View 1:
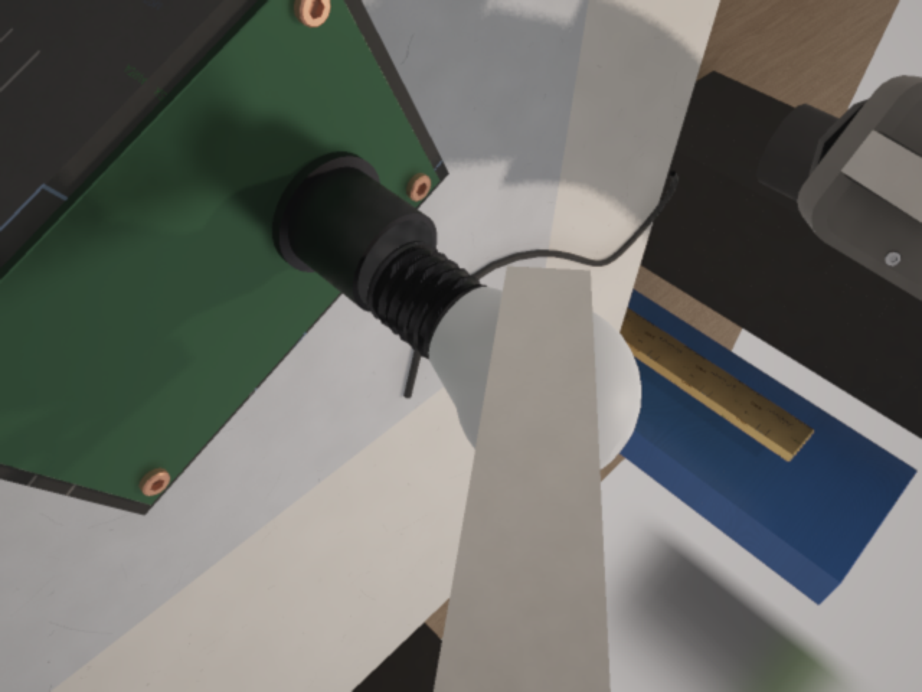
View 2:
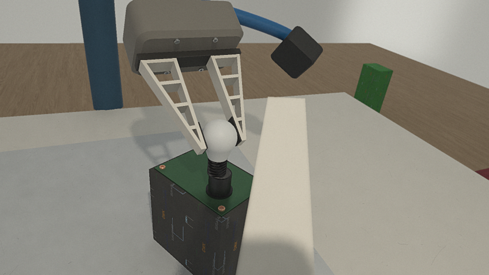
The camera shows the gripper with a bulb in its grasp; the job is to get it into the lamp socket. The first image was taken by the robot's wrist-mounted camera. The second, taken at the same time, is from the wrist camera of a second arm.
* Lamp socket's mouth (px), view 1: (396, 264)
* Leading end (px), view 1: (399, 279)
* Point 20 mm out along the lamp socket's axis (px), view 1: (477, 324)
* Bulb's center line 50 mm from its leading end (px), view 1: (616, 445)
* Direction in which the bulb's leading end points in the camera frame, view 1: [-0.70, -0.55, 0.46]
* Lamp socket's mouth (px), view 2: (220, 172)
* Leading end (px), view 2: (216, 173)
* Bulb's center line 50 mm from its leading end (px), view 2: (220, 121)
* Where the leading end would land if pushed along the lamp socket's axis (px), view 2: (216, 173)
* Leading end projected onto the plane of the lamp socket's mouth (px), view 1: (398, 278)

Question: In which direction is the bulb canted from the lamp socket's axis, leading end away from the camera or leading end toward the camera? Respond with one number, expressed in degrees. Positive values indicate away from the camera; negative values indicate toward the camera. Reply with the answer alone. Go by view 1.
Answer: +1

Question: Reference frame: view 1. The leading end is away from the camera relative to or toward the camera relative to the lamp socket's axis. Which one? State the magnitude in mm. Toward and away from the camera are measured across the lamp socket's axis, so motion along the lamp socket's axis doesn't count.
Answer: Away, 3 mm

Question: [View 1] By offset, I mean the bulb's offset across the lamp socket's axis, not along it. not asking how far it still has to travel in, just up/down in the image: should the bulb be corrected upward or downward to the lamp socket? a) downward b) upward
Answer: b

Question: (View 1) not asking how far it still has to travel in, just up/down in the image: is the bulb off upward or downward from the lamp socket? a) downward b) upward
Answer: a

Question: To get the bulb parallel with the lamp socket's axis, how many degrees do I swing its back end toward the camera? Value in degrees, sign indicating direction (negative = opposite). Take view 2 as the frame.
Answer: +1
